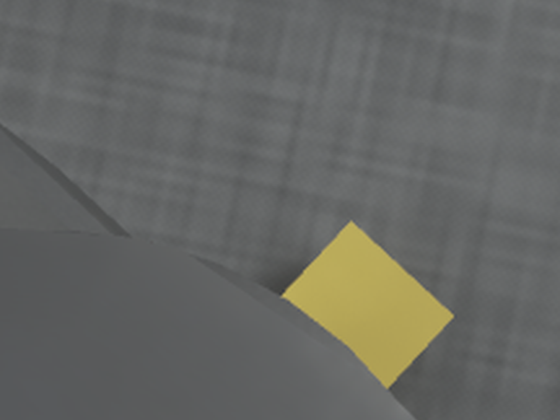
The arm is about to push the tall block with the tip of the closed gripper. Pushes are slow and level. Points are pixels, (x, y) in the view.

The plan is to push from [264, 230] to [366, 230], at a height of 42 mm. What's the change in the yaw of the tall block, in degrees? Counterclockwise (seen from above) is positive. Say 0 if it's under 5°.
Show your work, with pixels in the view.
In the view, it goes mostly right.
The center of mass is at [349, 325].
The push's line passes above the center of mass.
Pushing right, above the center of mass, turns it clockwise.
Answer: -31
